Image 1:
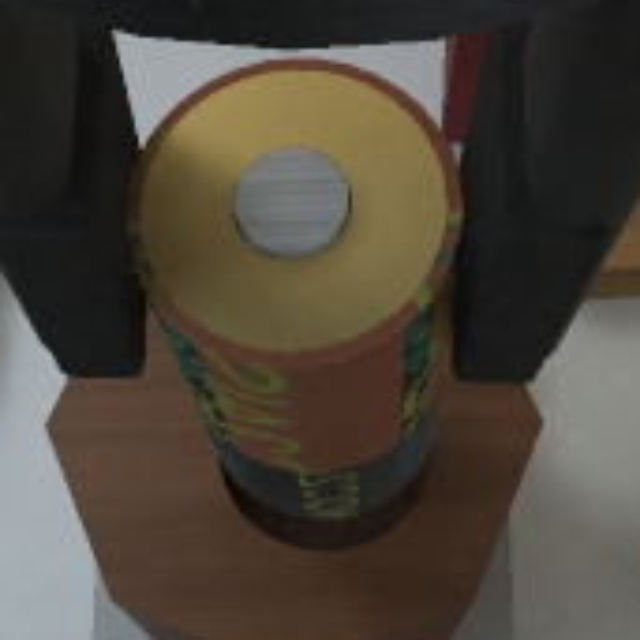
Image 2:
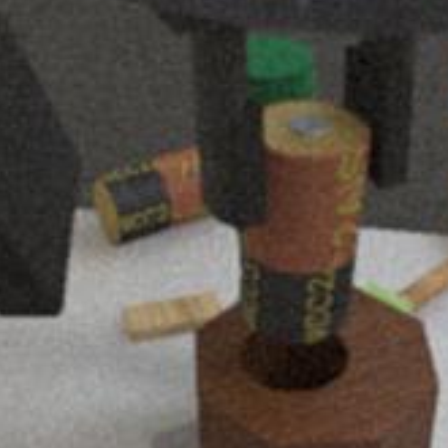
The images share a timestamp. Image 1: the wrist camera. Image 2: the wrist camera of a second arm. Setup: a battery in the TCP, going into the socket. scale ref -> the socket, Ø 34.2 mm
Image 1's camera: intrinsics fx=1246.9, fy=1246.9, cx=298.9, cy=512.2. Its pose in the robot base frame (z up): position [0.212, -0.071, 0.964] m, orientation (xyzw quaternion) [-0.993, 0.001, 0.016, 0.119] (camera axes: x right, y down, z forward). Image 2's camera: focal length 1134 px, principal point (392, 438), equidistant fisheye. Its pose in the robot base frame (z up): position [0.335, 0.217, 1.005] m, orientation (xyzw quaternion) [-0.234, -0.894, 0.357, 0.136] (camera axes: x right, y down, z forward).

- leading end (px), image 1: (323, 408)
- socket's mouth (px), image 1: (325, 446)
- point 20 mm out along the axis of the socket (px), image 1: (323, 405)
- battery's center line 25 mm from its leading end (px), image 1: (313, 344)
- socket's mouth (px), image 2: (294, 355)
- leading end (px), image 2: (295, 307)
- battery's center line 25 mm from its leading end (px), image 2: (300, 238)
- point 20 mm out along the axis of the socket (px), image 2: (295, 304)
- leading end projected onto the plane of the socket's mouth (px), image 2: (294, 355)
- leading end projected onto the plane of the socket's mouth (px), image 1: (325, 445)
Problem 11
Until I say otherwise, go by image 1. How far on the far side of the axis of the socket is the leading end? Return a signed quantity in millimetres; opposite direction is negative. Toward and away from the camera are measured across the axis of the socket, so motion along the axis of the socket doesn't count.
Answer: 0.0
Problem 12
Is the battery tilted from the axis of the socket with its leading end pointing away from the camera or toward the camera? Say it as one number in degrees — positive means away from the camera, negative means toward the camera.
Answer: 0
